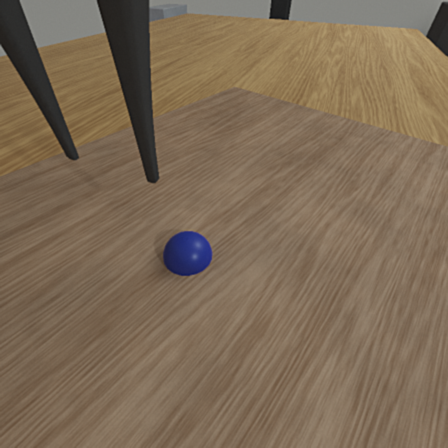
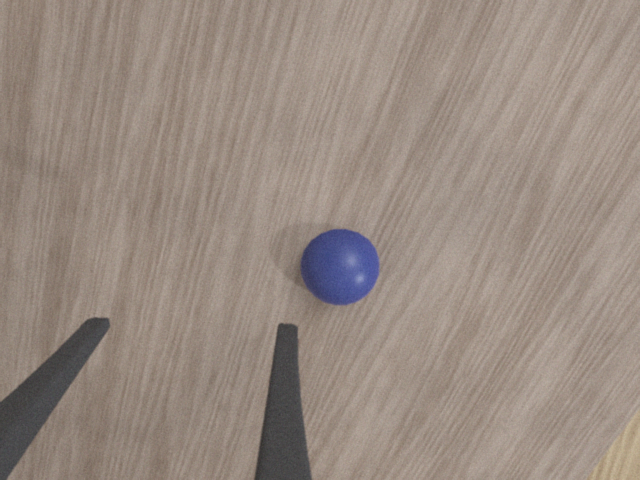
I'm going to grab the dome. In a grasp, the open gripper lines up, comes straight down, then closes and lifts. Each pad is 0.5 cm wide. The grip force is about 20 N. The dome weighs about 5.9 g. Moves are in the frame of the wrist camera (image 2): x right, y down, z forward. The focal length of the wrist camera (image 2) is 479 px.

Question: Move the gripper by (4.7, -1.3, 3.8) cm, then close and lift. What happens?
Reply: It slips out of the fingers as they lift.

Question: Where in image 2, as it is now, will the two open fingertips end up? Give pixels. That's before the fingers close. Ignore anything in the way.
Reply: (271, 272) and (405, 277)
